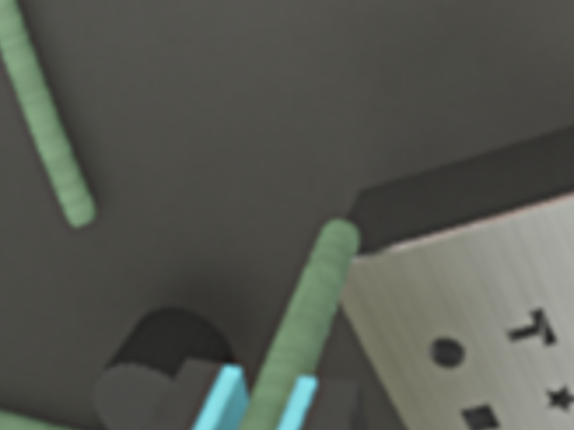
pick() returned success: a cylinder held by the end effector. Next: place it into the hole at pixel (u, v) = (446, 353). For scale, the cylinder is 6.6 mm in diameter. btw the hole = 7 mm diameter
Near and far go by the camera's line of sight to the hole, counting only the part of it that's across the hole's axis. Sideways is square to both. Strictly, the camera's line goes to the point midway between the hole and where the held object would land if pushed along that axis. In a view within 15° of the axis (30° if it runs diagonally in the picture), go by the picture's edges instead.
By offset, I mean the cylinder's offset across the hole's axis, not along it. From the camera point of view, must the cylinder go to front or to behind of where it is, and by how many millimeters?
To behind, 17.2 mm
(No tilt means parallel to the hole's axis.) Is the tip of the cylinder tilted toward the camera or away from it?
away
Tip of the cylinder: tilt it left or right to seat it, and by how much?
Right by 2.5°
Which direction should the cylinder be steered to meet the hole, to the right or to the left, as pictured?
It should be steered to the right.
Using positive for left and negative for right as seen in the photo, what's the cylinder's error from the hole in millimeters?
+24.4 mm
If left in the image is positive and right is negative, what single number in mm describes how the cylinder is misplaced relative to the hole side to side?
+24.4 mm
